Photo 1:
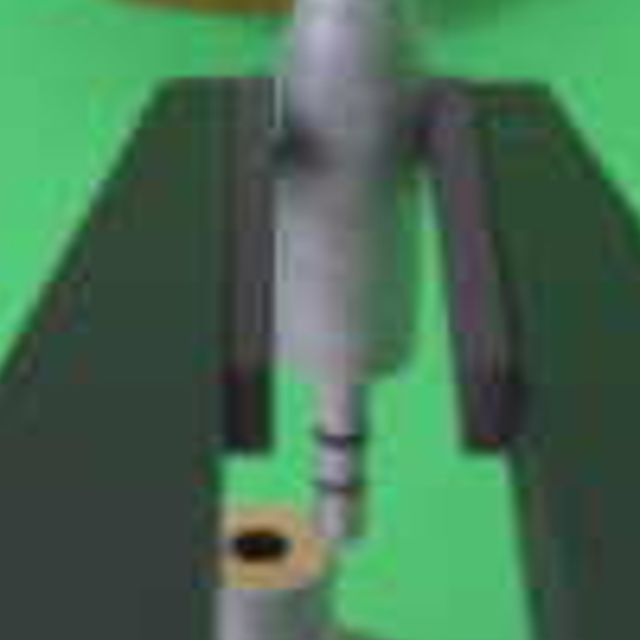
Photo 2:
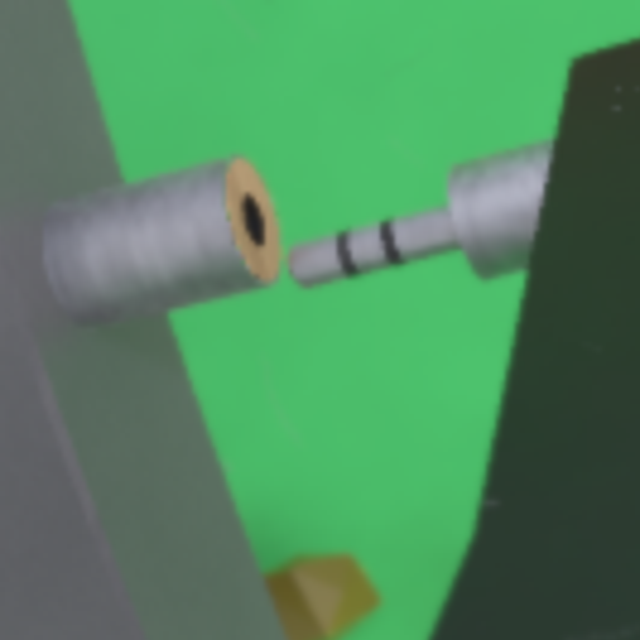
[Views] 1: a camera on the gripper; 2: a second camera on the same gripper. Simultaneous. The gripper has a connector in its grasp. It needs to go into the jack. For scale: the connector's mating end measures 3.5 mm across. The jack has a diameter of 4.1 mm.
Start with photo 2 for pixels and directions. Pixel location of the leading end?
[293, 267]
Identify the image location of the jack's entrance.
[253, 220]
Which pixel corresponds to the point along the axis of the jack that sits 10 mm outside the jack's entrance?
[379, 187]
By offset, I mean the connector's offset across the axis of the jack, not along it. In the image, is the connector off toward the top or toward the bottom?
Bottom
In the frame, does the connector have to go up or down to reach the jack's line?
It has to go up in the frame.
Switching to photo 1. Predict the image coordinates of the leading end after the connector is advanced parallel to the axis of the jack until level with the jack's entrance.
[338, 549]
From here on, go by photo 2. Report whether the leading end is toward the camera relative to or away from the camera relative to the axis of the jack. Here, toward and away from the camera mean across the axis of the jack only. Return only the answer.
away
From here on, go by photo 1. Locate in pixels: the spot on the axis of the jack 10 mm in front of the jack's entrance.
[262, 413]
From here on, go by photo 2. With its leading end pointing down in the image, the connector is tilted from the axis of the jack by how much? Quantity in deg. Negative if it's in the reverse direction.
0.0
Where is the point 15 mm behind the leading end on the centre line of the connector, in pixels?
[482, 219]
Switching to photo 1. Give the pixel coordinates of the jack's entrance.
[260, 546]
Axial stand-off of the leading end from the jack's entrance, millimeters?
1.0 mm
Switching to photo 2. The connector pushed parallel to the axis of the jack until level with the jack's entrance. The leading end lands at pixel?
[280, 271]
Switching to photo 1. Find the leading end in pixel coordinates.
[338, 536]
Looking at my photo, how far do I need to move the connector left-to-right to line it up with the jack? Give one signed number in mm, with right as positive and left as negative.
-5.0 mm
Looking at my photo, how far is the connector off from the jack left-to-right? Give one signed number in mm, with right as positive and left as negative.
+5.0 mm
